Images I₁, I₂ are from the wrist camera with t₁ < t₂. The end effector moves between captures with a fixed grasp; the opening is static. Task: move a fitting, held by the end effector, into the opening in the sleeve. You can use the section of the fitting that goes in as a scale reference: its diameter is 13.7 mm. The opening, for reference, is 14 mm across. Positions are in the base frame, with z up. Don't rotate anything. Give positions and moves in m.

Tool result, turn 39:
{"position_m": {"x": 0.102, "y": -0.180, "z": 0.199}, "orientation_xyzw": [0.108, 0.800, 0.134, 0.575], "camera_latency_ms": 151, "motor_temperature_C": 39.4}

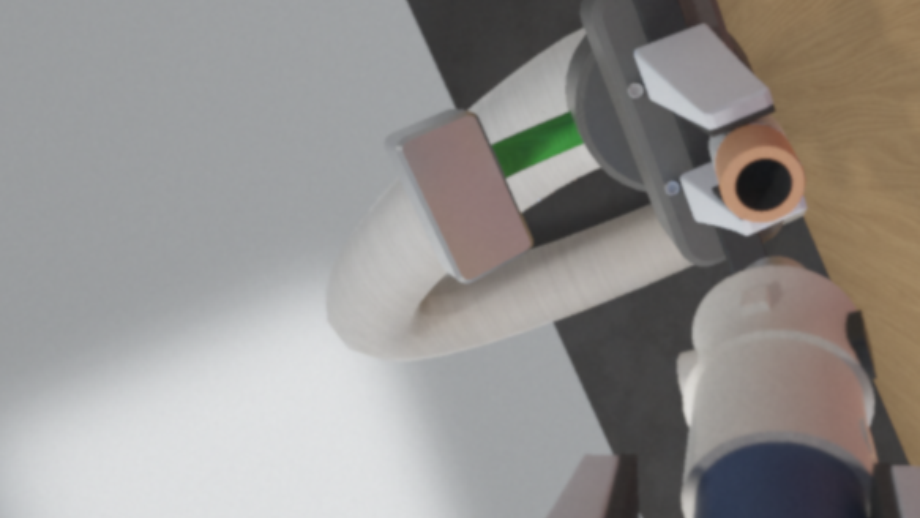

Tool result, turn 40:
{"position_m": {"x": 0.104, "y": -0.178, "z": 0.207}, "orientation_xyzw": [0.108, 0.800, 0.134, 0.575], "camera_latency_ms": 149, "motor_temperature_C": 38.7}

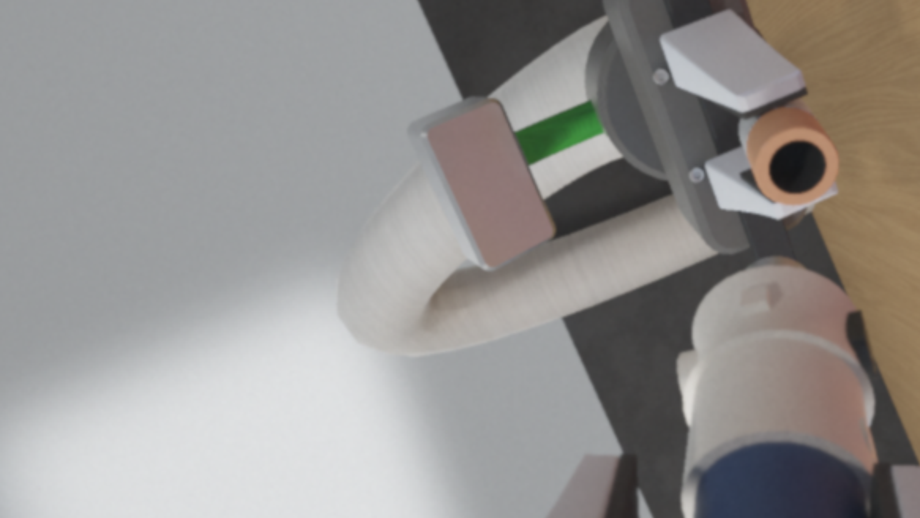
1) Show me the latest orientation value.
[0.108, 0.800, 0.134, 0.575]
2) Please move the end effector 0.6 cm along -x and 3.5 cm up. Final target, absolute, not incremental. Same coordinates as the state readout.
{"x": 0.098, "y": -0.178, "z": 0.242}
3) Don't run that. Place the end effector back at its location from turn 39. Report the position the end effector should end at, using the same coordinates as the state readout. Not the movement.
{"x": 0.102, "y": -0.180, "z": 0.199}
